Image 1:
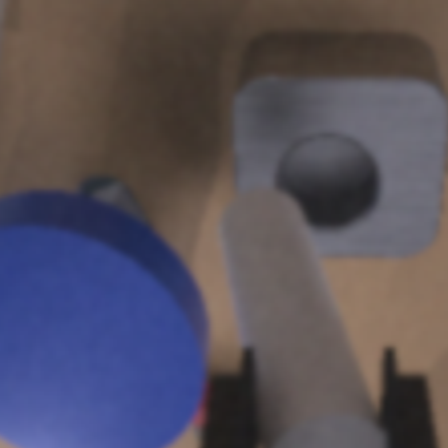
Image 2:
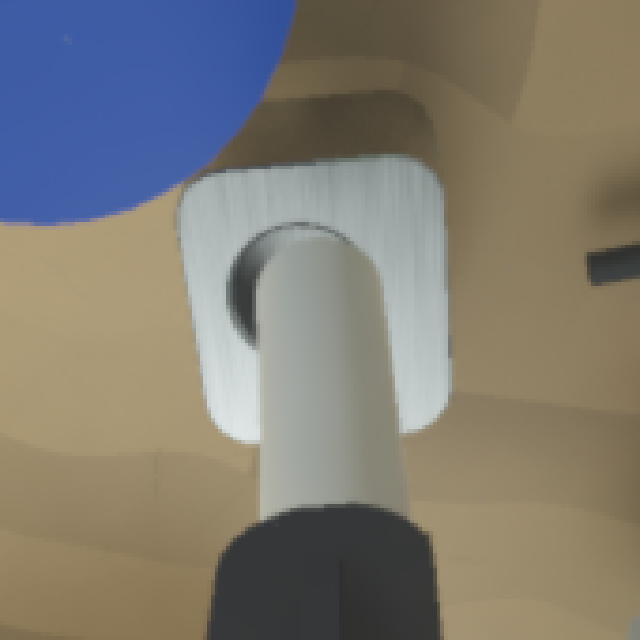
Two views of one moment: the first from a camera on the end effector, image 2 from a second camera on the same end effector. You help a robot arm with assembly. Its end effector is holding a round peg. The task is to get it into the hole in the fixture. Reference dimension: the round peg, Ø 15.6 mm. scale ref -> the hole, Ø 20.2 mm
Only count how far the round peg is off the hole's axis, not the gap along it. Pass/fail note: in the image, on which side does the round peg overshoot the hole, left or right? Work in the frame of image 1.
Left

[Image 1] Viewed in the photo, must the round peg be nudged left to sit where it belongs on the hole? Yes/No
No

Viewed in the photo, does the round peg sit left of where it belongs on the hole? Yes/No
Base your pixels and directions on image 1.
Yes

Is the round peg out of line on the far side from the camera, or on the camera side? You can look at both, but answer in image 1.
On the camera side, 3.7 mm.

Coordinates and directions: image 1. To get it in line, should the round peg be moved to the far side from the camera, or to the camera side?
To the far side from the camera, 3.7 mm.

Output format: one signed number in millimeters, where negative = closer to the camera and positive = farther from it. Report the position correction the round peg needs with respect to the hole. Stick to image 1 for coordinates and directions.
3.7

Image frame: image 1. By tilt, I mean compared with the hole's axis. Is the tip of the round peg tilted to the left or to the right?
The tip is tilted to the left.

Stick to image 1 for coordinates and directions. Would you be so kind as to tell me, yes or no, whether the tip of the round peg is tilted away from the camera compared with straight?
Yes
